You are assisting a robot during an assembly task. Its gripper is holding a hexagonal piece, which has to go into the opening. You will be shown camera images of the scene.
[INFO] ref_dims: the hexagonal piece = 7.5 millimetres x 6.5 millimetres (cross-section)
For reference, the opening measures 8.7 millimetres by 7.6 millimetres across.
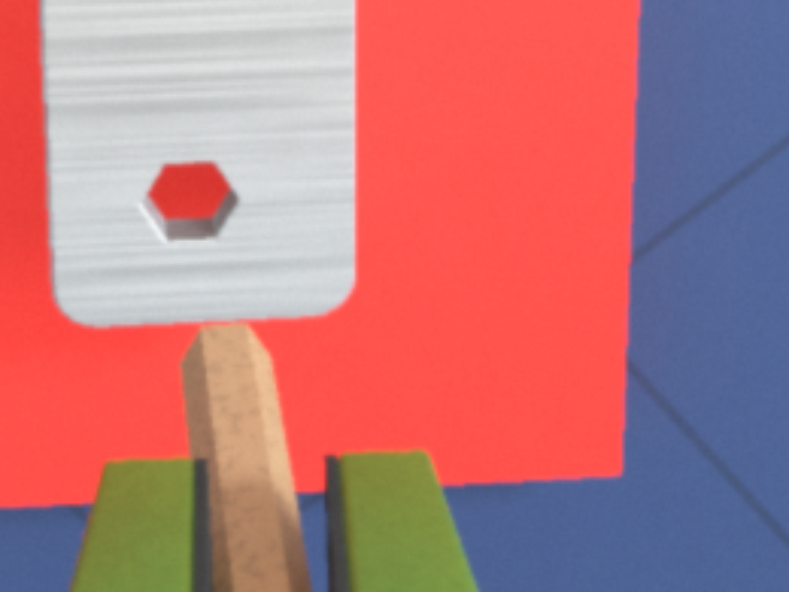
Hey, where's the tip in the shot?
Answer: (224, 357)

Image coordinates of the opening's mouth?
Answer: (190, 202)

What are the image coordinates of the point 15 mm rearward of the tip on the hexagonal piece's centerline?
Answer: (239, 465)

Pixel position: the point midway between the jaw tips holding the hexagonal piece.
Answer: (269, 564)

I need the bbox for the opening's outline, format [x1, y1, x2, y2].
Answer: [143, 163, 236, 241]

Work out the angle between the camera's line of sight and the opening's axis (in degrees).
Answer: 28

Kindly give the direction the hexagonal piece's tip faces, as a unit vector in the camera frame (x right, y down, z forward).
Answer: [-0.06, -0.28, 0.96]

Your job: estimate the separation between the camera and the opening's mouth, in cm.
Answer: 20.8 cm

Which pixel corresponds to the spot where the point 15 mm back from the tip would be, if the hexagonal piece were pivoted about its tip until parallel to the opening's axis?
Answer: (238, 465)

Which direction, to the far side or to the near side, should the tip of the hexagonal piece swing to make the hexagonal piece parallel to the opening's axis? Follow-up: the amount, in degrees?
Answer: 0 deg

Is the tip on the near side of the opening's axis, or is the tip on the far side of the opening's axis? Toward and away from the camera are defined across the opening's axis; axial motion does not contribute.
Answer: far side

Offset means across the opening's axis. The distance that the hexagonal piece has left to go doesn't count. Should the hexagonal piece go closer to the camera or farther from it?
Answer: Closer
